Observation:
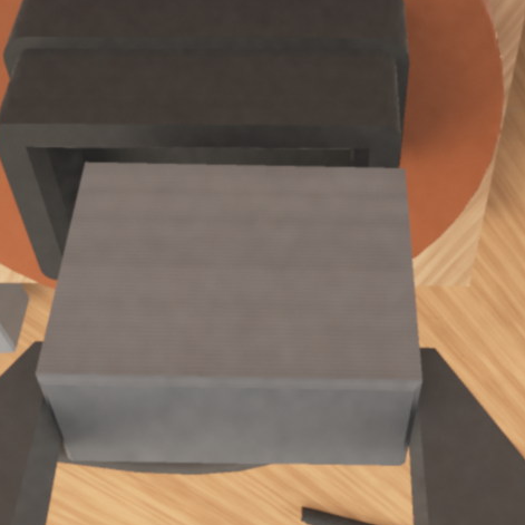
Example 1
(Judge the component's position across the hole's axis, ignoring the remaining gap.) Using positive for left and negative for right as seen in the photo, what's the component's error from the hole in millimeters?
-6 mm

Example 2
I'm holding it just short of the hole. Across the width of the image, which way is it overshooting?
To the right.

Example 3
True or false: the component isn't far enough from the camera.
True
